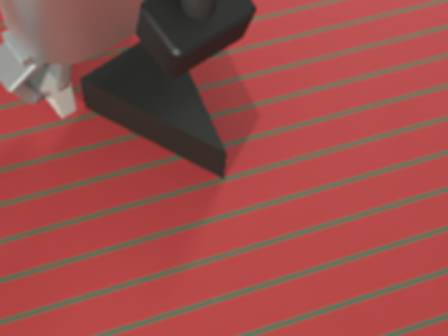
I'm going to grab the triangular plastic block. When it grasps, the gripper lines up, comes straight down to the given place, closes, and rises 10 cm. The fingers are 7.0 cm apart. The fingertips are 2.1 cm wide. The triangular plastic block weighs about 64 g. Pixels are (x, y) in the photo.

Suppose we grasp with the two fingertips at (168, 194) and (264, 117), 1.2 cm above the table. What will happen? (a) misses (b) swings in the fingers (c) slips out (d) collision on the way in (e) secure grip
e
